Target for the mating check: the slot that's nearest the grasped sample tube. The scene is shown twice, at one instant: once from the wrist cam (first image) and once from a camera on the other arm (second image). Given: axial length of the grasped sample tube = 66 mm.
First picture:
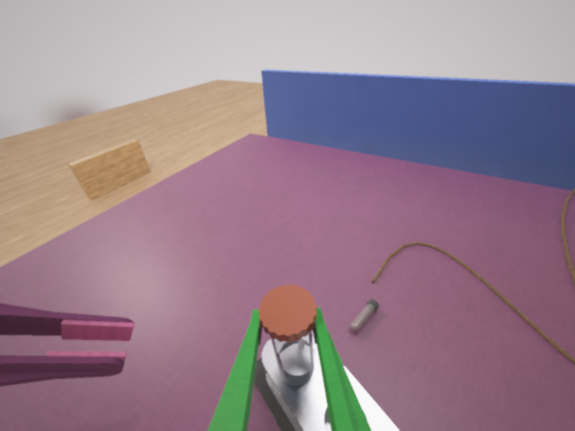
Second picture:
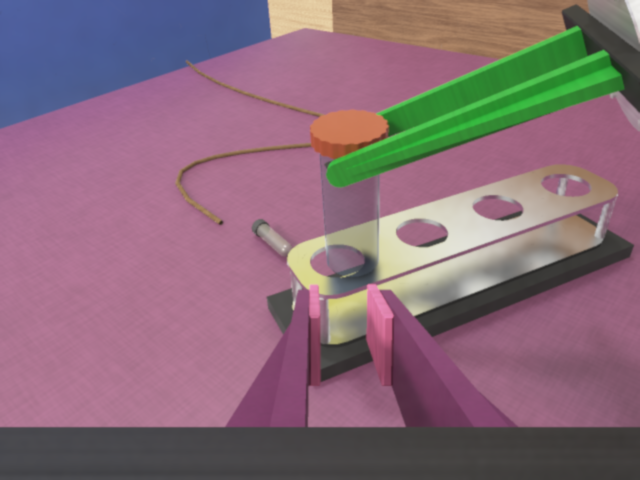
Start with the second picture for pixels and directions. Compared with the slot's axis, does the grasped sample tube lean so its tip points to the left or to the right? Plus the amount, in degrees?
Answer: 0°
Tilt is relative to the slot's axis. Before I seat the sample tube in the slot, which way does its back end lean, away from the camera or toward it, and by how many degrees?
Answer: Toward the camera, by 3 degrees.
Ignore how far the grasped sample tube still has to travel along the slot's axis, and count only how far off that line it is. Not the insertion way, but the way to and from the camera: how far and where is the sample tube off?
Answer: 1.7 mm too close to the camera
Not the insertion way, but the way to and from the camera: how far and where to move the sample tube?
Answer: 1.7 mm farther from the camera
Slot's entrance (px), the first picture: [297, 355]
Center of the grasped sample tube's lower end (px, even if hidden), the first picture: [296, 366]
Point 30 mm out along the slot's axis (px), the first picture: [295, 332]
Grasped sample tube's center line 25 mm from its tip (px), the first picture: [293, 347]
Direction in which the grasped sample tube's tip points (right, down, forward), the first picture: [0.09, 0.79, 0.61]
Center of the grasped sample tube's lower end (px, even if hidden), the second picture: [352, 261]
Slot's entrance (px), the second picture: [337, 260]
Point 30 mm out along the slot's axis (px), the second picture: [334, 203]
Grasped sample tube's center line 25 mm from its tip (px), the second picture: [351, 215]
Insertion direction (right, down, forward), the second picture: [0.06, 0.81, 0.58]
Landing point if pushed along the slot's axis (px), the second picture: [352, 262]
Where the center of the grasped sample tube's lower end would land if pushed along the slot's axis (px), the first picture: [296, 366]
